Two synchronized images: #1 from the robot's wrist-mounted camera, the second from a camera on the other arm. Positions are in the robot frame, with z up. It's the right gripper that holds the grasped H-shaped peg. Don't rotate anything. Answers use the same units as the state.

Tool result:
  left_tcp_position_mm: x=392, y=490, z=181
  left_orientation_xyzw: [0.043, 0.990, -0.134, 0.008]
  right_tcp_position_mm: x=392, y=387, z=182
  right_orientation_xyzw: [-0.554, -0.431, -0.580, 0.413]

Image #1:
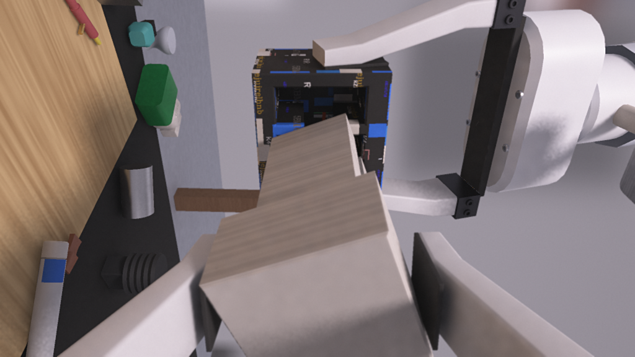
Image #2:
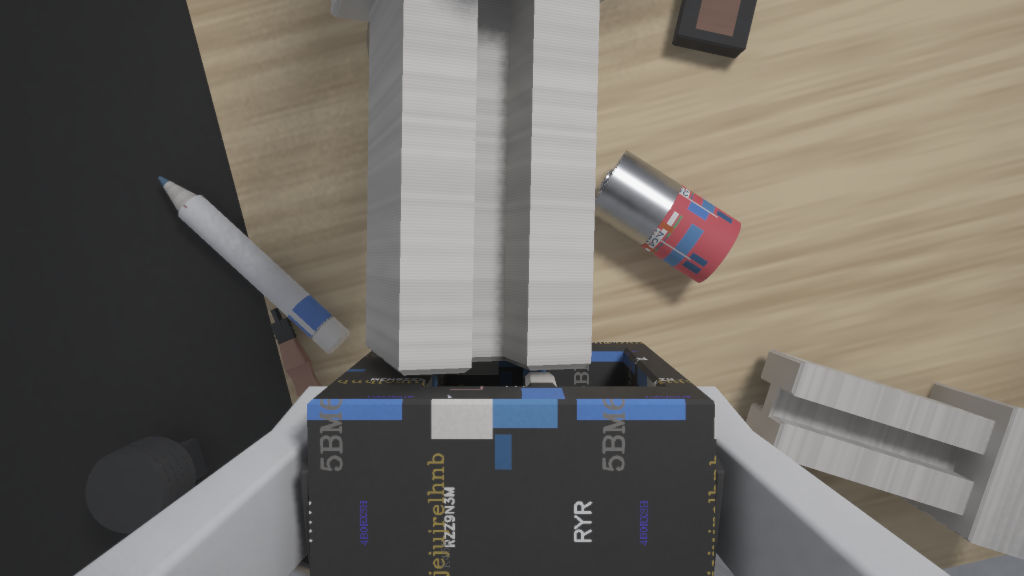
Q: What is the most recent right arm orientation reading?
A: [-0.554, -0.431, -0.580, 0.413]
